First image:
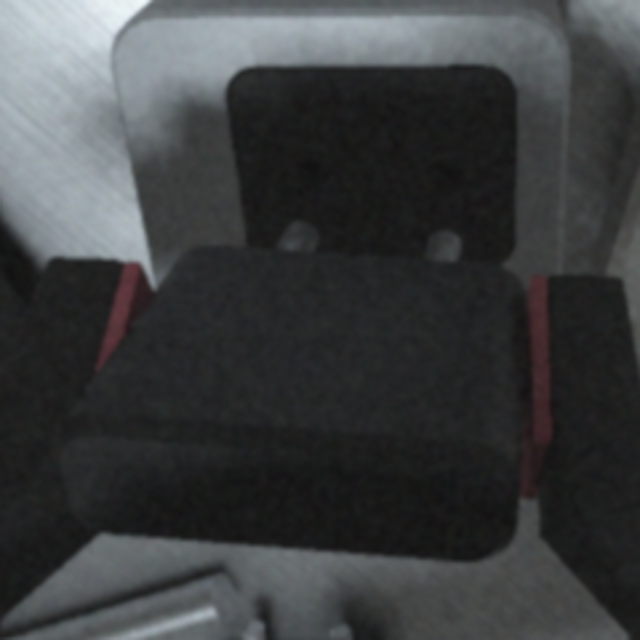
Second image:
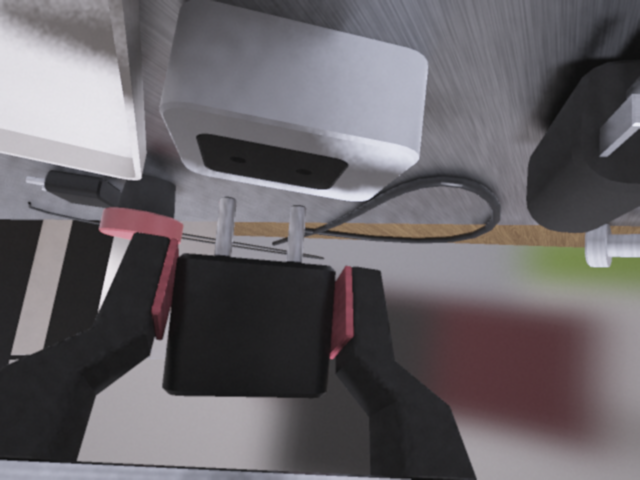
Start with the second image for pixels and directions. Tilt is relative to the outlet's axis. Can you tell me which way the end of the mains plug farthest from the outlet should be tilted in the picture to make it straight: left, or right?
Left
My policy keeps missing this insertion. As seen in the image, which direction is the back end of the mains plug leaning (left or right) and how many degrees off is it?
Right, 4 degrees
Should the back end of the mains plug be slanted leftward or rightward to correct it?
It should be slanted leftward.
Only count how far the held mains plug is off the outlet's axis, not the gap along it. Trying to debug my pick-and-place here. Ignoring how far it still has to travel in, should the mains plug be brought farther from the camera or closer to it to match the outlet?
Farther
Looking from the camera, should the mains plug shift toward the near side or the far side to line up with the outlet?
Far side
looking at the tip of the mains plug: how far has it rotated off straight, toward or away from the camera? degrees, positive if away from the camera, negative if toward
-2°
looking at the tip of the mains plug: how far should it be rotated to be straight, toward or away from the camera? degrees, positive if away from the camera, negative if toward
+2°
